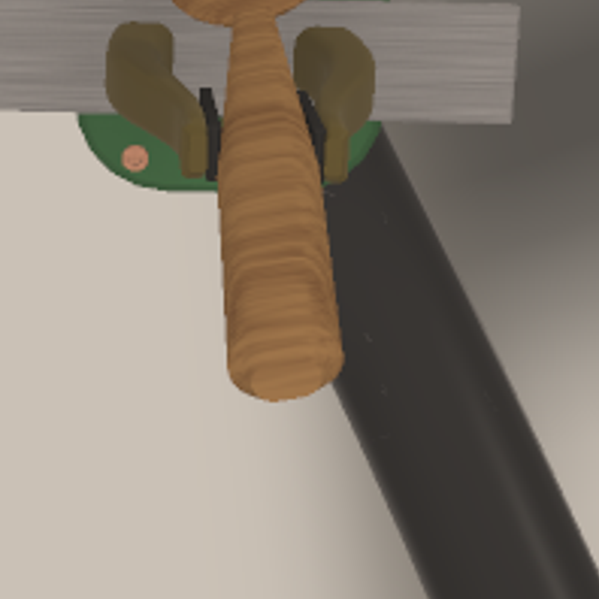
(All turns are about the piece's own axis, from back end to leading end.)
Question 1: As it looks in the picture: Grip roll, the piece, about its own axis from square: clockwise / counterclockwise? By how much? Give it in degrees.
Counterclockwise, 14°
